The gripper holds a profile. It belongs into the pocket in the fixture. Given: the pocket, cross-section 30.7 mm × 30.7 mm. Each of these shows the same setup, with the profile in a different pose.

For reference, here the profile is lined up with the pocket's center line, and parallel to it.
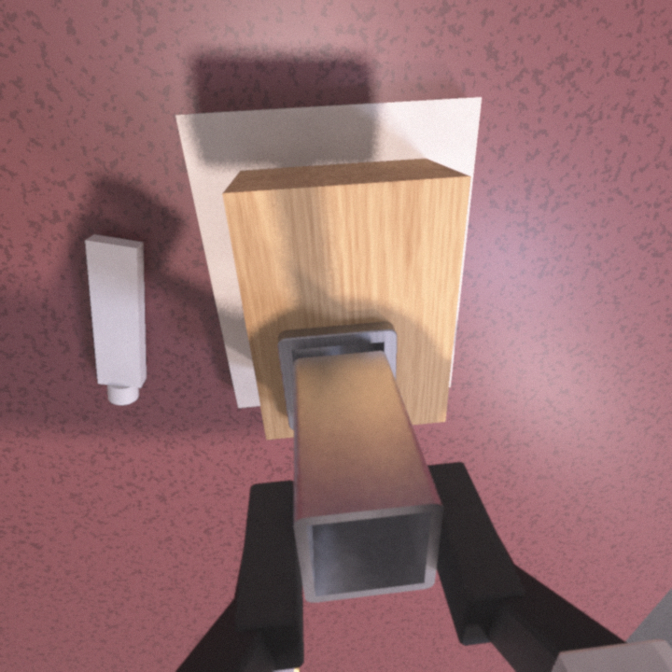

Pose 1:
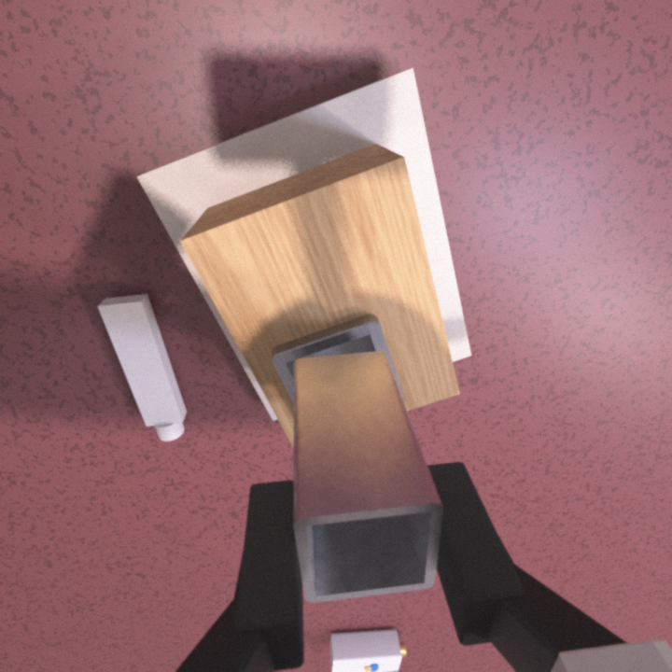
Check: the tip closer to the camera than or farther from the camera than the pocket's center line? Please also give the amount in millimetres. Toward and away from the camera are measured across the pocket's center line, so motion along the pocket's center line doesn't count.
3 mm closer
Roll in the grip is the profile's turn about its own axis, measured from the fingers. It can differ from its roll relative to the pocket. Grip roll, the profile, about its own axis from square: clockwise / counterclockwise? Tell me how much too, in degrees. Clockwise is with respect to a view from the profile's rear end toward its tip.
0 degrees
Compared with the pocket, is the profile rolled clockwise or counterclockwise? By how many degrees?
16 degrees clockwise
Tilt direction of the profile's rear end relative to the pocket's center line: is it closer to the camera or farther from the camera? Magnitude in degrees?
0 degrees
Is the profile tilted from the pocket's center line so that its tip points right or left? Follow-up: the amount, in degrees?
0 degrees
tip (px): (341,392)
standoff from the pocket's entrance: 10 mm

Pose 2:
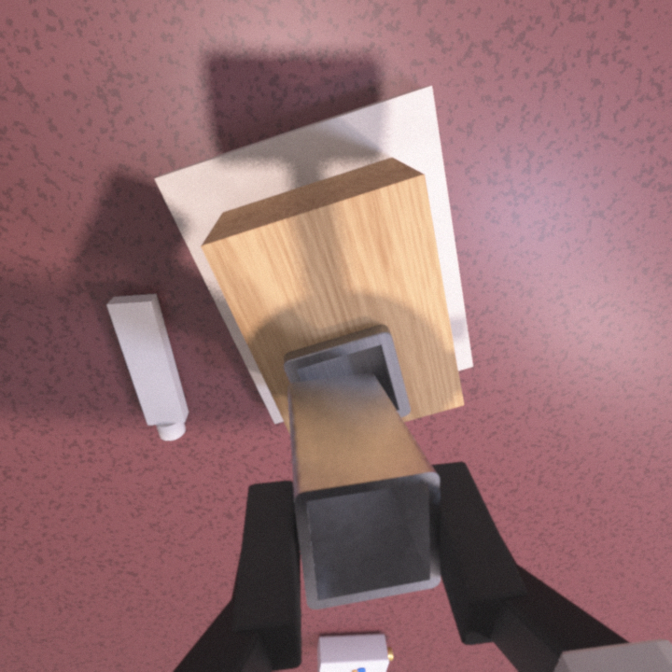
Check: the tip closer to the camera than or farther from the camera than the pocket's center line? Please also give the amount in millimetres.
2 mm farther
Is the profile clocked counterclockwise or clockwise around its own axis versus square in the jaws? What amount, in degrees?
0 degrees
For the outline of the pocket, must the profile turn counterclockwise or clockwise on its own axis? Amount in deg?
13 degrees counterclockwise
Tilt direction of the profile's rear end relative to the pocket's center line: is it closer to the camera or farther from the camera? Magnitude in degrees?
13 degrees closer
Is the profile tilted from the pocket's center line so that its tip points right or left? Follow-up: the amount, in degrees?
5 degrees left
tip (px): (335,418)
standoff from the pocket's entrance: 11 mm

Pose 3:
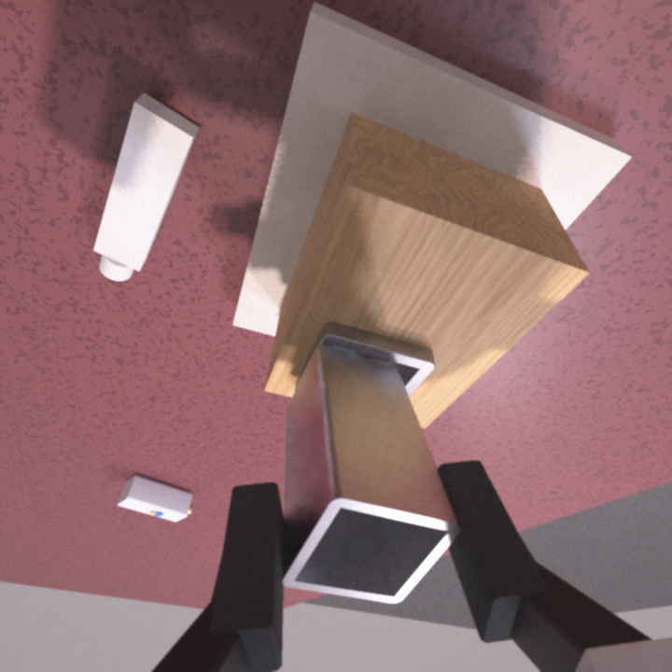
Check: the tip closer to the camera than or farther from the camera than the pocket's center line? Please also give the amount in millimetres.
3 mm closer
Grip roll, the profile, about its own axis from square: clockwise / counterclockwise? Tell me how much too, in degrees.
27 degrees clockwise
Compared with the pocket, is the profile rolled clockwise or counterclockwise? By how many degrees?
5 degrees clockwise
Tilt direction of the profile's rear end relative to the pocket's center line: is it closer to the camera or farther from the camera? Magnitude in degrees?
18 degrees closer
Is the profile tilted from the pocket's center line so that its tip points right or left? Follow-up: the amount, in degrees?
8 degrees left
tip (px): (342,392)
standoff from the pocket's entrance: 7 mm

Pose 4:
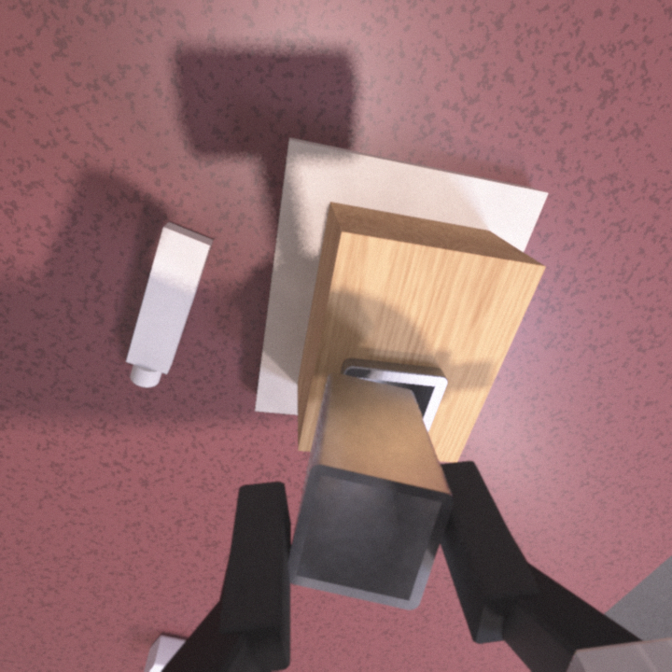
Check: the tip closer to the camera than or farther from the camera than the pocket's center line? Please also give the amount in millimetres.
10 mm closer
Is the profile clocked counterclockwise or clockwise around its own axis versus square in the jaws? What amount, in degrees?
17 degrees clockwise
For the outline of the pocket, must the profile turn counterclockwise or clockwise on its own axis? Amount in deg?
2 degrees counterclockwise
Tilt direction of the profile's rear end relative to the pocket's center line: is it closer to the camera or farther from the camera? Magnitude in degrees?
17 degrees closer
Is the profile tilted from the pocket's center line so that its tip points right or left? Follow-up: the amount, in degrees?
4 degrees right
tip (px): (361,421)
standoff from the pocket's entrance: 11 mm

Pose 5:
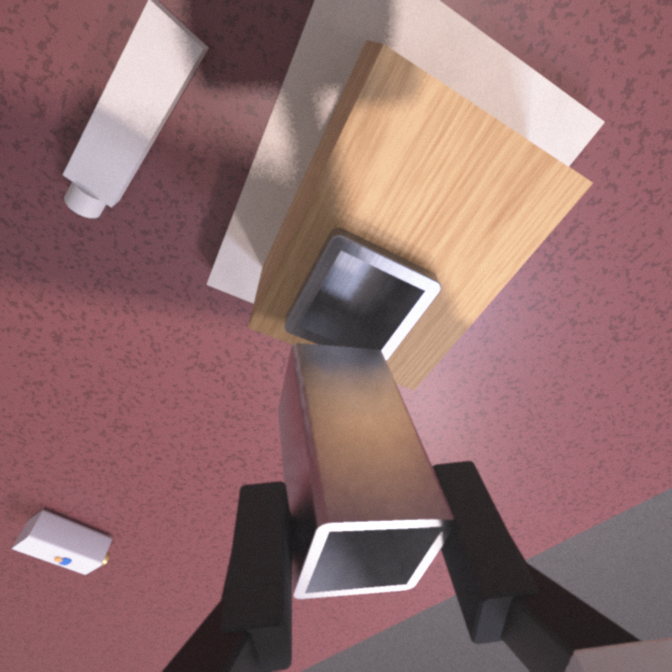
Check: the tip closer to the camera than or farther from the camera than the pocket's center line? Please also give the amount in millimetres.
19 mm farther
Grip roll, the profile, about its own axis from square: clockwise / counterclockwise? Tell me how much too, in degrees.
16 degrees clockwise
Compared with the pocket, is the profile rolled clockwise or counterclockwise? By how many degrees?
14 degrees counterclockwise
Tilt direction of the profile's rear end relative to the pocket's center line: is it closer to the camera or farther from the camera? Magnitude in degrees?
0 degrees
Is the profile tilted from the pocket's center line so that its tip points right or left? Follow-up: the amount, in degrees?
8 degrees left
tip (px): (329,383)
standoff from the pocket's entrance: 14 mm

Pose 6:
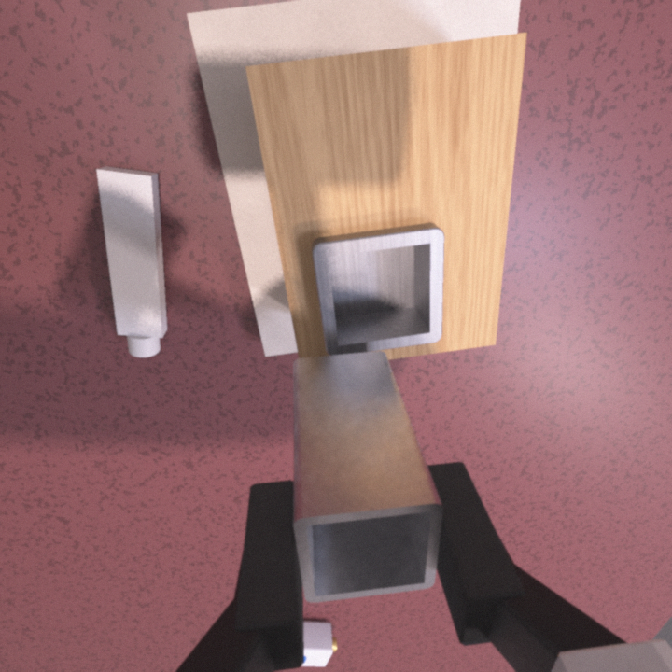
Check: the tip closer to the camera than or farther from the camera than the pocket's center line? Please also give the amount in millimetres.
27 mm farther
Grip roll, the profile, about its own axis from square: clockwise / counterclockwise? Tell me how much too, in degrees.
0 degrees
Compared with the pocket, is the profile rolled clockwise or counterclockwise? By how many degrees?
3 degrees clockwise
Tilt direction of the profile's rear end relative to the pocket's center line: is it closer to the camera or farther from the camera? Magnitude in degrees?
0 degrees
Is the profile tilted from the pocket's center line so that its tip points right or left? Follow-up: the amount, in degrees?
0 degrees
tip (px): (341,392)
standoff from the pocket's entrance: 6 mm

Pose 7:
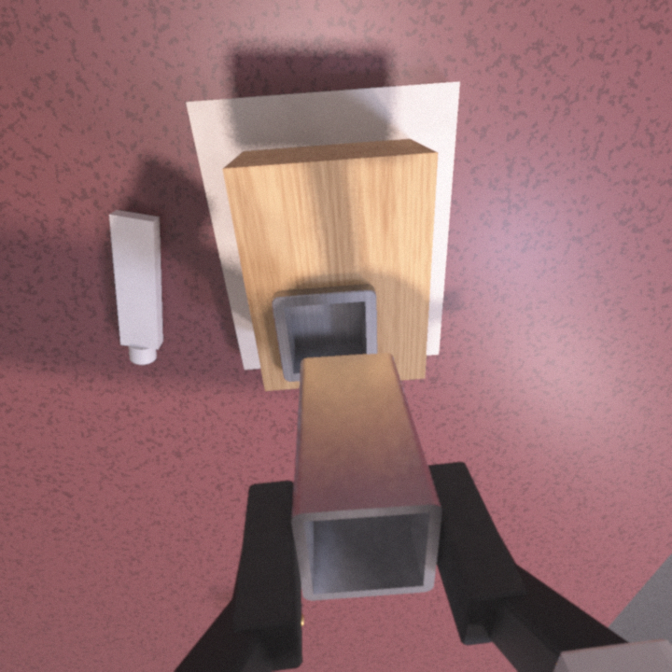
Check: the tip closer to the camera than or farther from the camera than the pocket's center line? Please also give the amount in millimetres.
4 mm farther
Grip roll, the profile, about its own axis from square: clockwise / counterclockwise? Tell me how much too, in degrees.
0 degrees
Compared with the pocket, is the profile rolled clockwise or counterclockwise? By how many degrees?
1 degree clockwise
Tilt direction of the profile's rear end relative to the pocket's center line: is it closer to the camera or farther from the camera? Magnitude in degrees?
2 degrees closer
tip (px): (348,393)
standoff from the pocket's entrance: 30 mm
